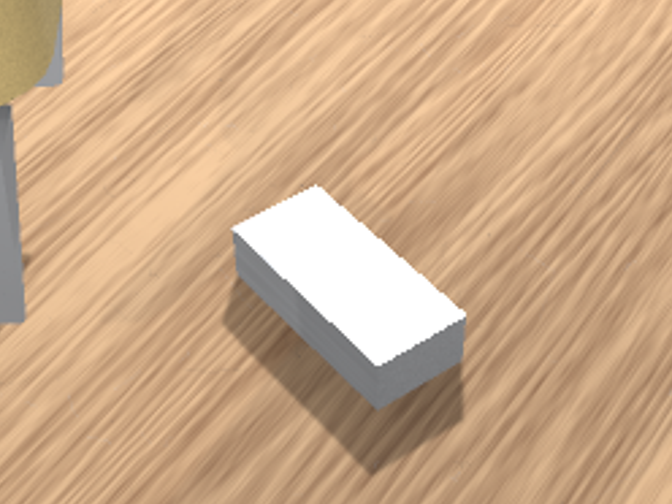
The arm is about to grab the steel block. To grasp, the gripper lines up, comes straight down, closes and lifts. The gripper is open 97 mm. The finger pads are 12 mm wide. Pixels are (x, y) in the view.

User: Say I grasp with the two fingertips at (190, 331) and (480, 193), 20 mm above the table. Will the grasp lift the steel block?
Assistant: No.
